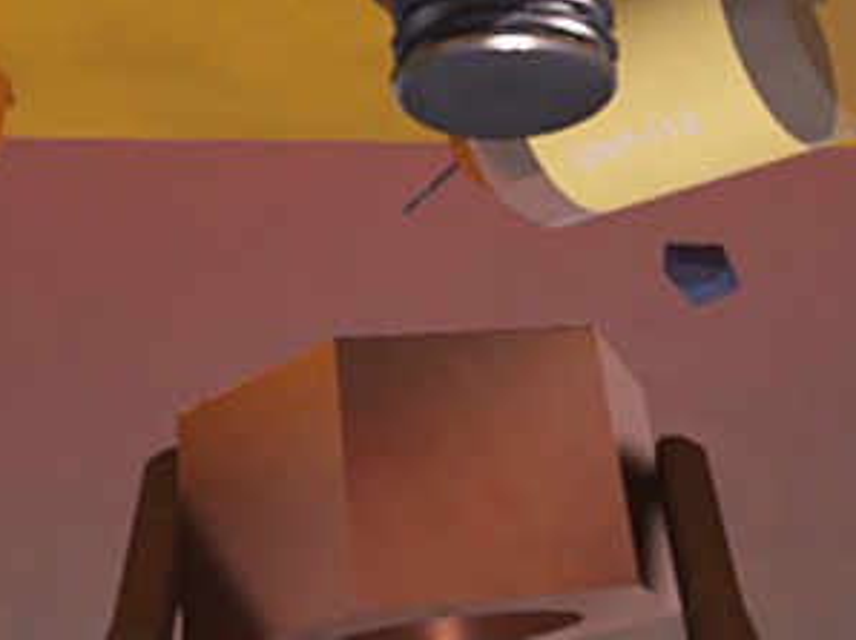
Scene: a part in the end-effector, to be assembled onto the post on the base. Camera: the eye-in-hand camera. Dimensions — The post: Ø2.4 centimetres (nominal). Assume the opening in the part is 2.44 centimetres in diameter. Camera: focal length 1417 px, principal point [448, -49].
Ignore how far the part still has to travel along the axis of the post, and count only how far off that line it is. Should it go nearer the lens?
Yes
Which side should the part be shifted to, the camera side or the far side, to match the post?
The camera side, 3.4 mm.
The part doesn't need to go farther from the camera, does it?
No, it doesn't.
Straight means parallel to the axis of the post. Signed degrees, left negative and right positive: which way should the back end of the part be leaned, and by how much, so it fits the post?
-5°
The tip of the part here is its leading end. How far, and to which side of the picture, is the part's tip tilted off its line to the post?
5° to the left
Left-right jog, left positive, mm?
-9.5 mm
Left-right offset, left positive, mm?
9.5 mm
